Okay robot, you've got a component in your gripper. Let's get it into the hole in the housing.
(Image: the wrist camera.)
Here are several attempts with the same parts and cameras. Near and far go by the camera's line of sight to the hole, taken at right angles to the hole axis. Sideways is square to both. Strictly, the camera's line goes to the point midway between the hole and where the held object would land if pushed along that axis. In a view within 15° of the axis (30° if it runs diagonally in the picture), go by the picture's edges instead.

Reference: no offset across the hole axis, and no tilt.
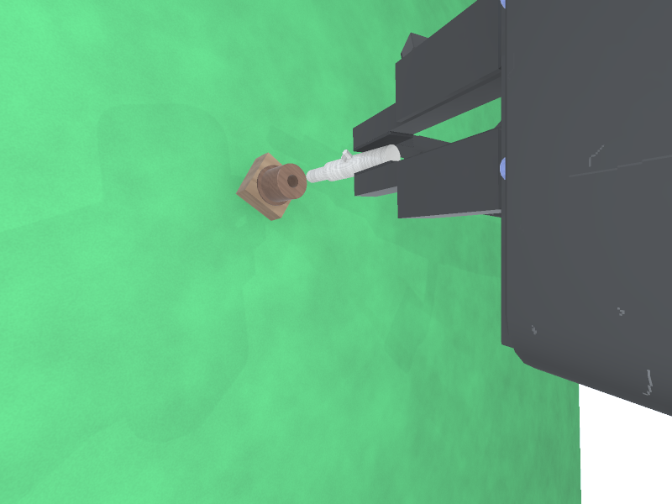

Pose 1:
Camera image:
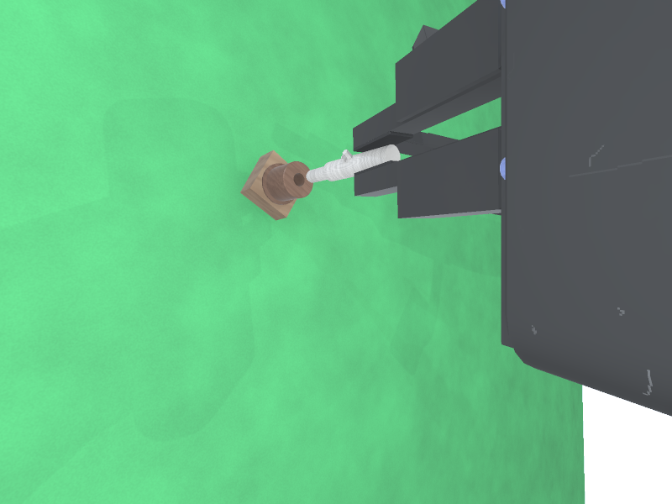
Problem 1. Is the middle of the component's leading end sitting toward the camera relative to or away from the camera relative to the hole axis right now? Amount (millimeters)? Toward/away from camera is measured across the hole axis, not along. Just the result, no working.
Away, 0.2 mm
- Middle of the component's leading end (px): [309, 177]
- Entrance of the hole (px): [299, 179]
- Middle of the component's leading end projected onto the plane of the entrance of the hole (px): [299, 179]

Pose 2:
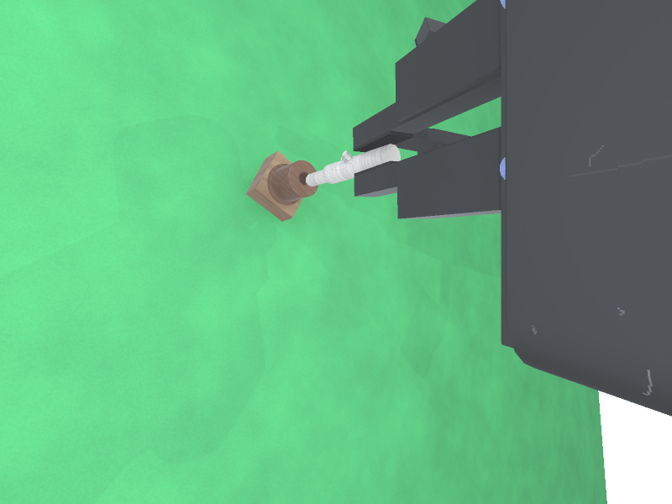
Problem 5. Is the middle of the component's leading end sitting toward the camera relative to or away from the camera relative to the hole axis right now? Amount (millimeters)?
Toward, 2.7 mm
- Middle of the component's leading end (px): [309, 180]
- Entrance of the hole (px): [304, 178]
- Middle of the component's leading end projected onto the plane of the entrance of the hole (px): [301, 183]

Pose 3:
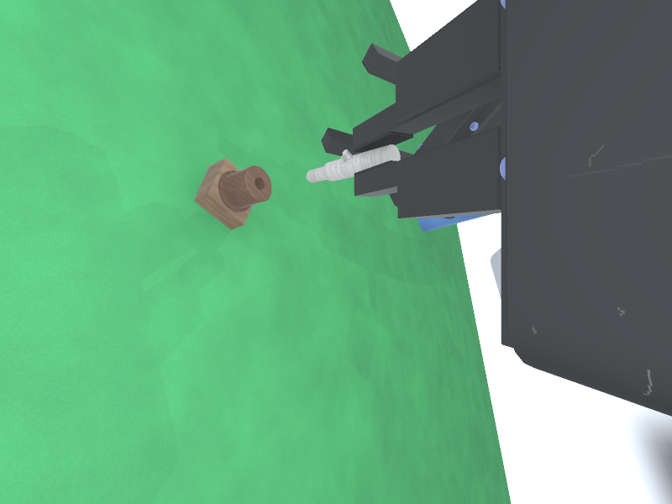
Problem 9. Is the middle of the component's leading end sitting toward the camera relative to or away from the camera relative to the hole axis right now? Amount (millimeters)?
Away, 6.7 mm
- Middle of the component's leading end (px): [309, 177]
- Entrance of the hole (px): [259, 183]
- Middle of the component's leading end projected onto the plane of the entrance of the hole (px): [270, 189]

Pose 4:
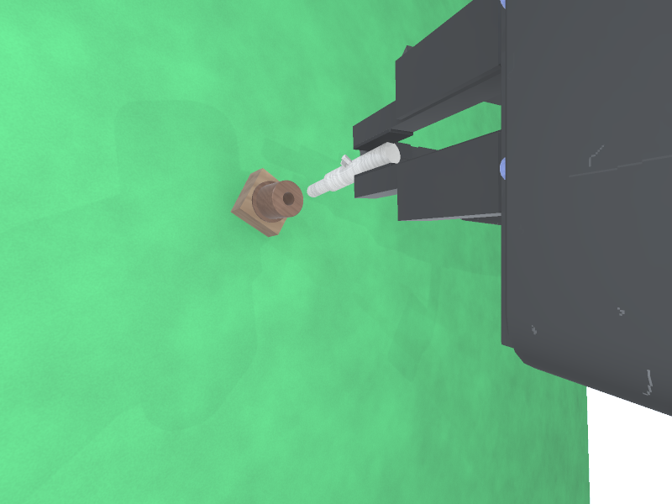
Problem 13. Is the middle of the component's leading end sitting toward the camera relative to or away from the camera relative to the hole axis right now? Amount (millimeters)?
Away, 5.9 mm
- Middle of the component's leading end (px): [310, 192]
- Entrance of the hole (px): [288, 198]
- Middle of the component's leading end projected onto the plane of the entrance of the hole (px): [297, 194]

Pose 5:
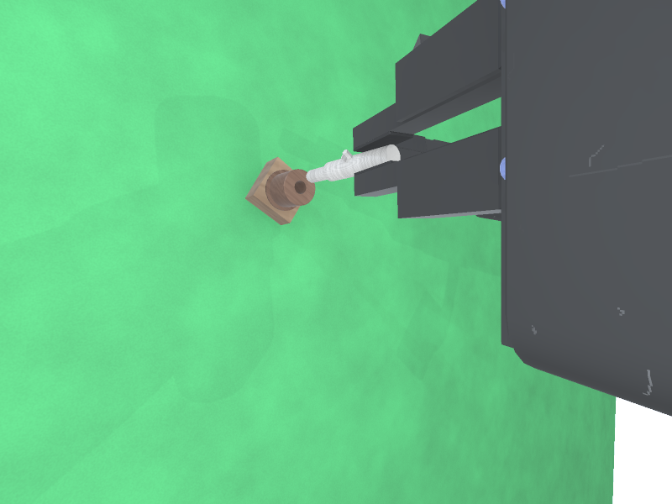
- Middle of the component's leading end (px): [309, 177]
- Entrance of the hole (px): [300, 187]
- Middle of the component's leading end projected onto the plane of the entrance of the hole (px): [299, 179]

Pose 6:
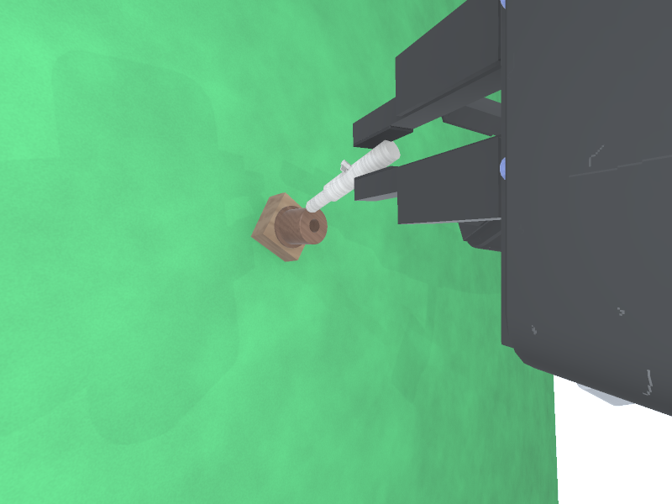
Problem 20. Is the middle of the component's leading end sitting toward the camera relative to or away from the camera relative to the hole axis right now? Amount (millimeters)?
Toward, 4.1 mm
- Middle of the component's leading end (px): [309, 208]
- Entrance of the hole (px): [314, 225]
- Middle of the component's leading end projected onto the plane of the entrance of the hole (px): [306, 208]

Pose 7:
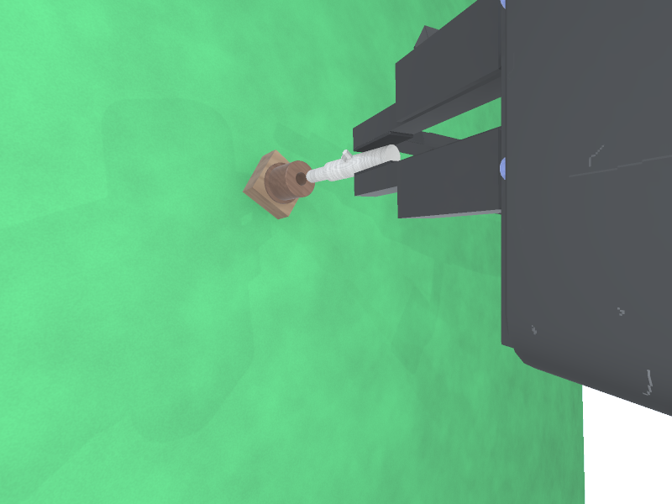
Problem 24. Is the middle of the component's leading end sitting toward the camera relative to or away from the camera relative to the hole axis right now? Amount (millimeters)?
Toward, 1.5 mm
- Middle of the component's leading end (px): [309, 177]
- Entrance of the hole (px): [301, 178]
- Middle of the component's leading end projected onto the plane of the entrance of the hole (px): [299, 179]
